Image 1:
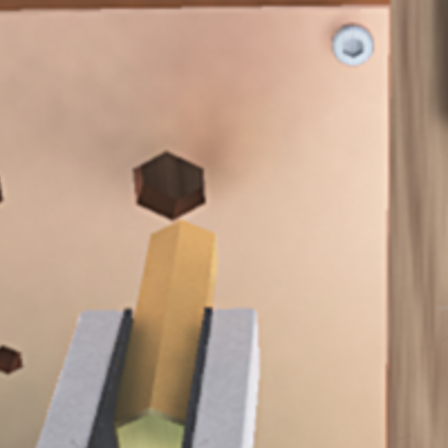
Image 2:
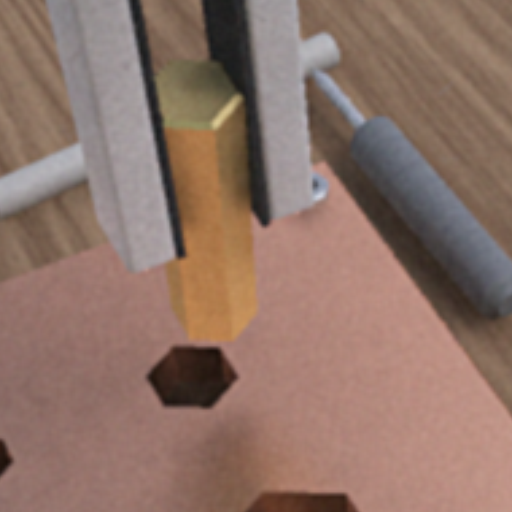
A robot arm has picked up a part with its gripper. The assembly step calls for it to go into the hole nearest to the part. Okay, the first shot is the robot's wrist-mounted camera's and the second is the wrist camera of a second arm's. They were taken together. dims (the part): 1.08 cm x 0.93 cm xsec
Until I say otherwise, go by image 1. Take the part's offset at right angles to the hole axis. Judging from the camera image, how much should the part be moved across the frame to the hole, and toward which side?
4.2 mm toward the left
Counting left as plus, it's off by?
-4.2 mm
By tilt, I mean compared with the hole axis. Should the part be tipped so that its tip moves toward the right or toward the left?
Its tip should move toward the right.
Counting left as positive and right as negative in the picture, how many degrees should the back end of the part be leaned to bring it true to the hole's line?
2°
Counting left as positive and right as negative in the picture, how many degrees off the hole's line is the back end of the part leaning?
-2°
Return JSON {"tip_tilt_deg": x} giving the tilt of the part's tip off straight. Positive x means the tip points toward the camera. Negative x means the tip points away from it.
{"tip_tilt_deg": 8}
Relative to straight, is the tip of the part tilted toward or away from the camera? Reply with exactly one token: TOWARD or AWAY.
TOWARD
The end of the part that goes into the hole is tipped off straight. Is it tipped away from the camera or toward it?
toward
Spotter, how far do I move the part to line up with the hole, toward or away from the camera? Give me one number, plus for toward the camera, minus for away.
+1.9 mm
